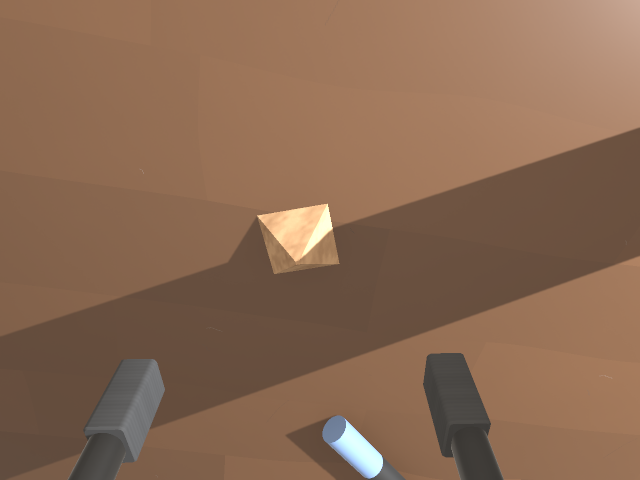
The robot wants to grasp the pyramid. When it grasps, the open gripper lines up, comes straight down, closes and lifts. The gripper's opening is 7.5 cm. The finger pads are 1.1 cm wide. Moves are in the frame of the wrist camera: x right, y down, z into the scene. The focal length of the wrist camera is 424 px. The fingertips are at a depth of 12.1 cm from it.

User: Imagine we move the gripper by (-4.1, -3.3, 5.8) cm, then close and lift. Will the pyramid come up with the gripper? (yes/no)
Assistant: no

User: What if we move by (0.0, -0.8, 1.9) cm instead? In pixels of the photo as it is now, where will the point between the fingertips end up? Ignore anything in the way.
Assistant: (296, 331)
